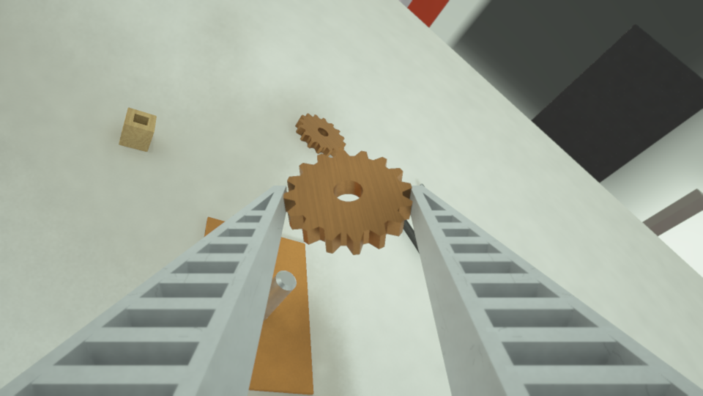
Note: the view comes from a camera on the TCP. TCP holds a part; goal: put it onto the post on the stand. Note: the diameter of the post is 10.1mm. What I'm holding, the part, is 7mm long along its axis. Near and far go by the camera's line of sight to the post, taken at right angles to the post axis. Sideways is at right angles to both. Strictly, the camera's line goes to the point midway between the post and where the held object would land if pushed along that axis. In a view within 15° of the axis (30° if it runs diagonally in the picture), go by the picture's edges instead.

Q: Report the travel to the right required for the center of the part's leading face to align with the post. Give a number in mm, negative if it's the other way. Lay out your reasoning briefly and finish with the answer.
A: Leading end at [348, 204], post at [287, 278]
Gap along the axis ≈ 51.3 mm
Pushed straight on, it lands at [286, 276]
Its miss has a component of 2.5 px to the left
Scale that way ≈ 2.26 px/mm
Offset = 2.5 / 2.26 = 1.1 mm
Final answer: 1.1
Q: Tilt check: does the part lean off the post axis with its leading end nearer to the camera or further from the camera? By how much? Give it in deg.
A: further, 20°
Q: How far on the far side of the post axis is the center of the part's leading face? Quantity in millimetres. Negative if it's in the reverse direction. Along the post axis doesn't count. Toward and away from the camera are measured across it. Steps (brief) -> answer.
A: Leading end at [348, 204], post at [287, 278]
Gap along the axis ≈ 51.3 mm
Pushed straight on, it lands at [286, 276]
Its miss has a component of 0.6 px further from the camera
Scale that way ≈ 1.75 px/mm
Offset = 0.6 / 1.75 = 0.3 mm
Final answer: 0.3
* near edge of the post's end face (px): [283, 283]
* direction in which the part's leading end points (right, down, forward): [0.00, 0.69, 0.73]
